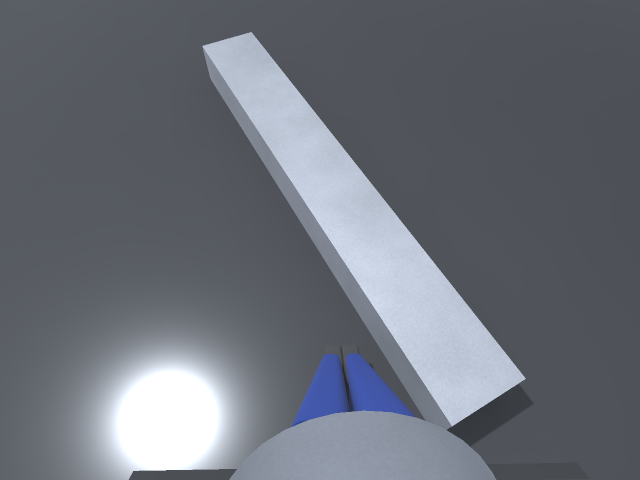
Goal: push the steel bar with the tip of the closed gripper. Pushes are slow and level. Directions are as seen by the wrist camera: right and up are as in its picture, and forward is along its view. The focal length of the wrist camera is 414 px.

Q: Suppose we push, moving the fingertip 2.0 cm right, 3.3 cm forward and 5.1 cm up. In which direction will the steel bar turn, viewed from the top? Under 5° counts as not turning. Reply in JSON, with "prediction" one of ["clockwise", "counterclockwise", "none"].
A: {"prediction": "counterclockwise"}

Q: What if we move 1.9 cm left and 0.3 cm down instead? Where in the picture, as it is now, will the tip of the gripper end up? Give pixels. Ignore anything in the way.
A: [292, 375]
